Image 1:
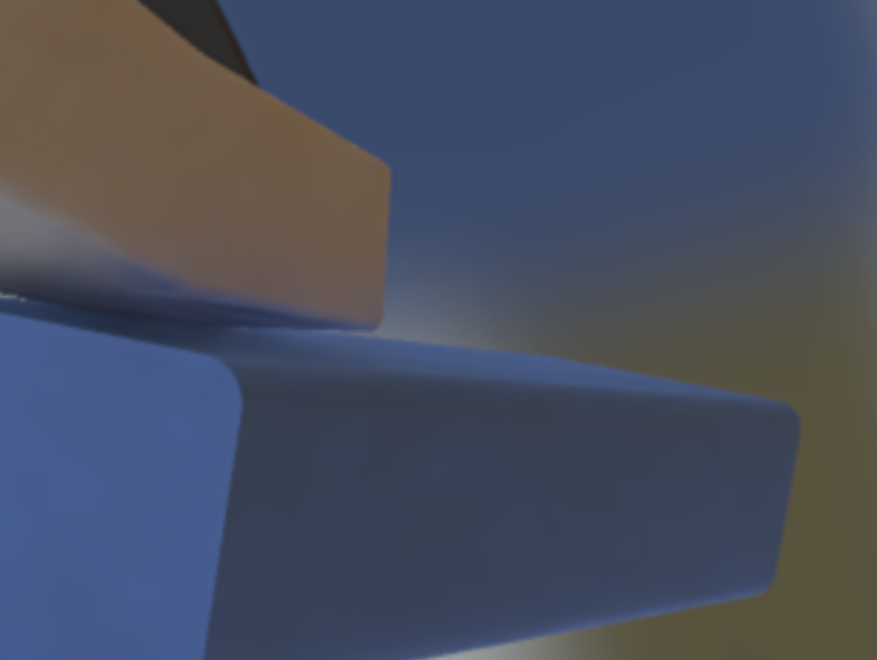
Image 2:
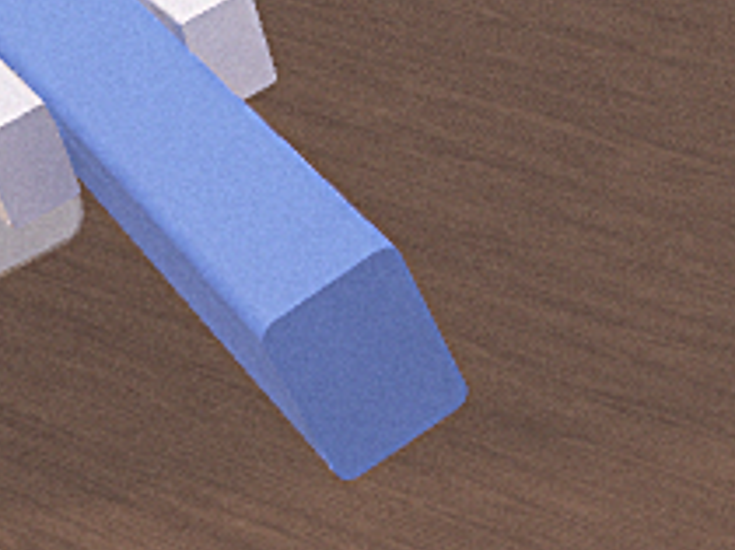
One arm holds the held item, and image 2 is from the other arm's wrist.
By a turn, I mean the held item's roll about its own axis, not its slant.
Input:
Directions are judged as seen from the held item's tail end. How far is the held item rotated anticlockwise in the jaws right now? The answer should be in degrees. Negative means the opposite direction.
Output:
-8

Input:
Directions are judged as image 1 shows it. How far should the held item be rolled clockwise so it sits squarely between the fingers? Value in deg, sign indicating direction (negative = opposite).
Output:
-8
